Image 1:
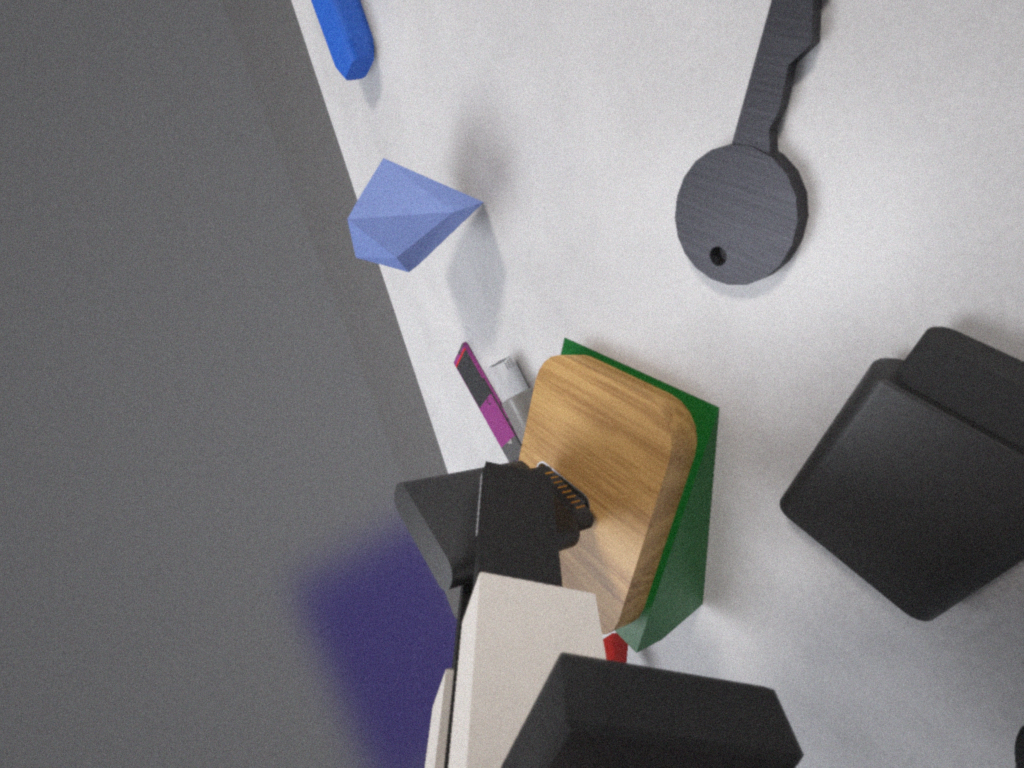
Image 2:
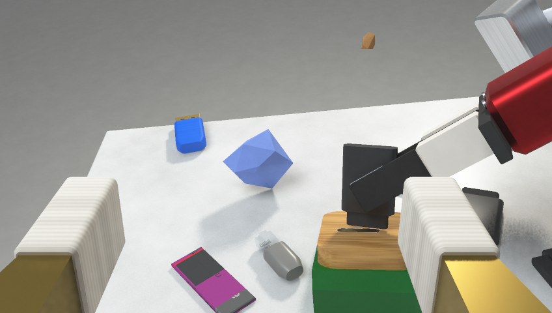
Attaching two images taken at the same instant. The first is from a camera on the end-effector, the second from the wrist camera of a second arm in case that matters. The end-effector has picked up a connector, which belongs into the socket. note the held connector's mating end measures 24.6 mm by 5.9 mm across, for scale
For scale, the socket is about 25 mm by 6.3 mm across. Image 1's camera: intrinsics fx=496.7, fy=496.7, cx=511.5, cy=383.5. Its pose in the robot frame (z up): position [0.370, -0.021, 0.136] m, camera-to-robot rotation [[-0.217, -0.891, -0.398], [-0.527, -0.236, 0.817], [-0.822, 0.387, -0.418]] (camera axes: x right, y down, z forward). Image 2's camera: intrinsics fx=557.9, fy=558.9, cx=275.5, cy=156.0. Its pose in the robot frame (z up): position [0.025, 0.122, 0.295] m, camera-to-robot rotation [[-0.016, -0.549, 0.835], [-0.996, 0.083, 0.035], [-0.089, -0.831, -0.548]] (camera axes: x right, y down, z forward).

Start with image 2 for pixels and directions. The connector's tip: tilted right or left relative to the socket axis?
left
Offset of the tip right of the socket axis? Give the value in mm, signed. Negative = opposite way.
5
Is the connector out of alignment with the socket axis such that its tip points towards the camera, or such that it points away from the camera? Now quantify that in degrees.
0.0°
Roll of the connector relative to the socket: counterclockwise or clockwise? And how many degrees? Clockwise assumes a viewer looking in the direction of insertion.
clockwise, 11.3°
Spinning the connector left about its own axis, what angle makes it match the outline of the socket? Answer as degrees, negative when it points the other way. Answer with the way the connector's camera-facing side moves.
-11.3
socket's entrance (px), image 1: [561, 487]
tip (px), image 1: [566, 495]
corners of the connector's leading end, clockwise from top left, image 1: [546, 461], [596, 517], [589, 532], [540, 476]
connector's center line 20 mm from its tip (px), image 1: [513, 509]
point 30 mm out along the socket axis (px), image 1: [478, 504]
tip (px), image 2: [367, 225]
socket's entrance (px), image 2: [358, 230]
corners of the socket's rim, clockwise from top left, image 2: [337, 228], [379, 228], [379, 232], [337, 231]
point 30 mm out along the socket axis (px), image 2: [357, 181]
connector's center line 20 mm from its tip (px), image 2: [368, 193]
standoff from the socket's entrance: 3 mm
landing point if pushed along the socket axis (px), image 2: [367, 229]
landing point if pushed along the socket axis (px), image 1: [573, 493]
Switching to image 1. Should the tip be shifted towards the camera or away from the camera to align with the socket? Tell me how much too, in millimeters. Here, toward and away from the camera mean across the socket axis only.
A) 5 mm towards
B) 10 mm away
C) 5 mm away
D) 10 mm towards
C
